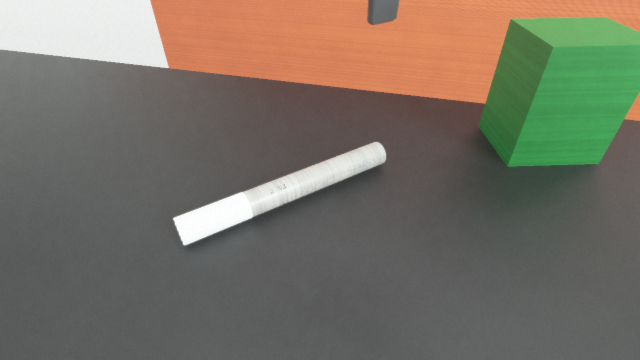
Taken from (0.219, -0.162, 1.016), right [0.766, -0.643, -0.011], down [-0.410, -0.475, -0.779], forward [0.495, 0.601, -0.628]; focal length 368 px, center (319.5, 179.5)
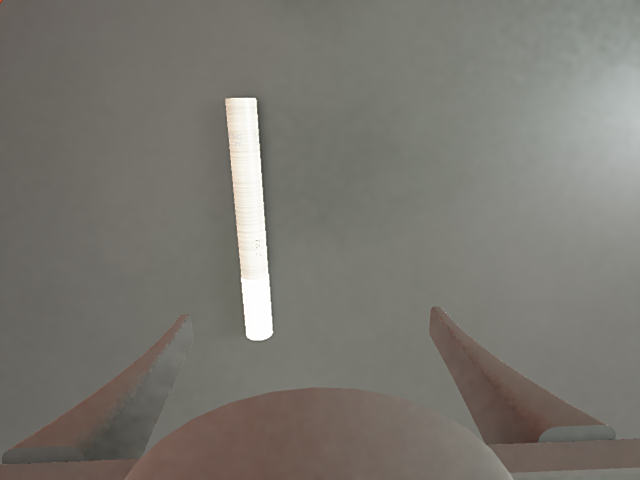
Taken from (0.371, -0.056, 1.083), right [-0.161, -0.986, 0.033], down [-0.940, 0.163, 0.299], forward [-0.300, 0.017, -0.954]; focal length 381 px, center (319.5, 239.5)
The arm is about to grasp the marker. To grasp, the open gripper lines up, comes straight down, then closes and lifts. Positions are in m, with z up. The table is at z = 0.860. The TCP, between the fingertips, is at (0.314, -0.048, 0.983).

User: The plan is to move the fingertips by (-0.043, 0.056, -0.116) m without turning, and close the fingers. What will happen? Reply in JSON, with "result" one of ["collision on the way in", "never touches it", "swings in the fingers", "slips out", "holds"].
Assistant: {"result": "holds"}

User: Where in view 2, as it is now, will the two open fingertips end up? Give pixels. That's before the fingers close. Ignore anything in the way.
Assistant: (176, 305) and (289, 302)
